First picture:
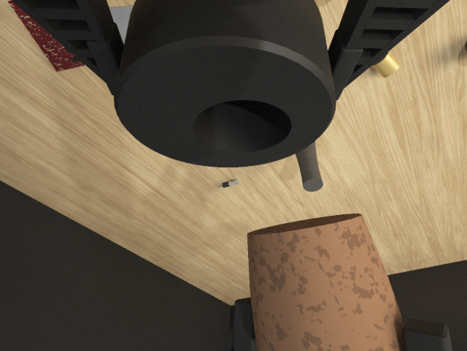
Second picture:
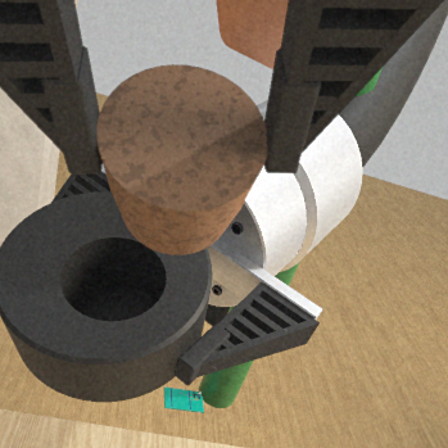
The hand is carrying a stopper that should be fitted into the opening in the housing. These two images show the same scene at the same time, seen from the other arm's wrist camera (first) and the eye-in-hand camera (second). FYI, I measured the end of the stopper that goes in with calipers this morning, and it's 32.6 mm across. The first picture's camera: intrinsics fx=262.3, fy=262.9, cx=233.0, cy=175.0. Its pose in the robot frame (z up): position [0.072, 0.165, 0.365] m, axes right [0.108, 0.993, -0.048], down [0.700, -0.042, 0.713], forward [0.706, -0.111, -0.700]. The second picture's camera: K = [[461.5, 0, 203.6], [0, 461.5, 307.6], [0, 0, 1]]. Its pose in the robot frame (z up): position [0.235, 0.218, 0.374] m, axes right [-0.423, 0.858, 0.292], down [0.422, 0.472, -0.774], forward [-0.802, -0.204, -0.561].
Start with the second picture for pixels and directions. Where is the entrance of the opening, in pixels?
(114, 276)
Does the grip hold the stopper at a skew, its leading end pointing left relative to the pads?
yes
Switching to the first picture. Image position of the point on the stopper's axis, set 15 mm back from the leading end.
(314, 284)
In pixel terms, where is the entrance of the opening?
(242, 130)
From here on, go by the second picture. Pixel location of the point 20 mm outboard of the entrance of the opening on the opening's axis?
(109, 234)
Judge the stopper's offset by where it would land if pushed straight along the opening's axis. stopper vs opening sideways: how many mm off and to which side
17.9 mm, right
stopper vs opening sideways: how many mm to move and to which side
17.9 mm, left
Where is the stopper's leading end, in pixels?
(176, 204)
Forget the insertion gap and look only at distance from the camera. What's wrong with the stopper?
Too close to the camera.
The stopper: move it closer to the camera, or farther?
Farther
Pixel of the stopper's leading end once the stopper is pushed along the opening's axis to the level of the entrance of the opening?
(170, 281)
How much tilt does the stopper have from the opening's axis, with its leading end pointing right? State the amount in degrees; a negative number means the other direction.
0.4
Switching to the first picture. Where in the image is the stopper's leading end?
(301, 223)
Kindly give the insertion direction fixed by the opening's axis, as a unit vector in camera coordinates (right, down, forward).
[0.00, -0.93, 0.36]
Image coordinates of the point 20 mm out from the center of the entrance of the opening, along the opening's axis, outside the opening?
(242, 186)
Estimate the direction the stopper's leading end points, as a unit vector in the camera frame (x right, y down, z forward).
[-0.18, -0.97, 0.15]
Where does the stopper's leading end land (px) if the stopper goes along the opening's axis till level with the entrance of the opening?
(291, 112)
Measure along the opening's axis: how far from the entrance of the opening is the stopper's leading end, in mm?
33.9 mm
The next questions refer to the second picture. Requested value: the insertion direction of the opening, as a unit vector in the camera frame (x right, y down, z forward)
[-0.10, 0.55, 0.83]
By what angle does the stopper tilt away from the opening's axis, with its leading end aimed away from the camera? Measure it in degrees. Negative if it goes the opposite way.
16.5
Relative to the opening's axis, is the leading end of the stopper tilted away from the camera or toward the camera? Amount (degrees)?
16.5 deg away
